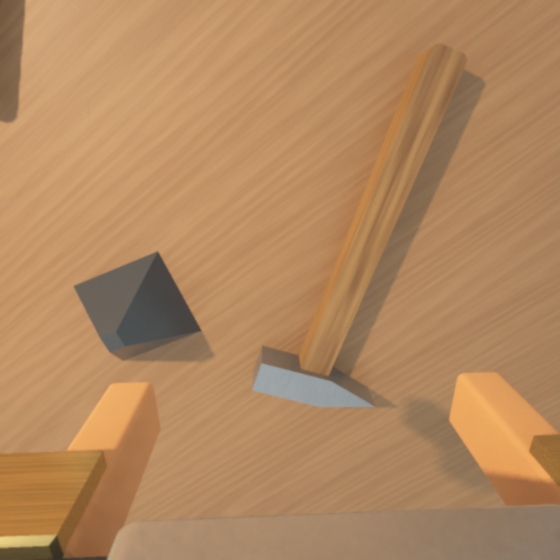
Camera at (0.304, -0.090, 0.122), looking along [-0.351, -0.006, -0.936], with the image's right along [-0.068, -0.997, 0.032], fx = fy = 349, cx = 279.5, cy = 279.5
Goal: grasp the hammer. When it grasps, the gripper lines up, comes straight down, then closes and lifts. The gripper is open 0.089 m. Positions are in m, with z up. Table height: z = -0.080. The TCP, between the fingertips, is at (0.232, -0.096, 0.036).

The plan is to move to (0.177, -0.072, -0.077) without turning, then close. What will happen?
A finger hits the hammer on the way in.

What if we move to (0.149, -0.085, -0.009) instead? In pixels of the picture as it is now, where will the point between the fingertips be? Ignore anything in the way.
(282, 476)

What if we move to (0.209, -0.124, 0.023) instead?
(380, 423)

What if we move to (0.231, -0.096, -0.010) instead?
(295, 331)

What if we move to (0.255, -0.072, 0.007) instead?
(227, 299)
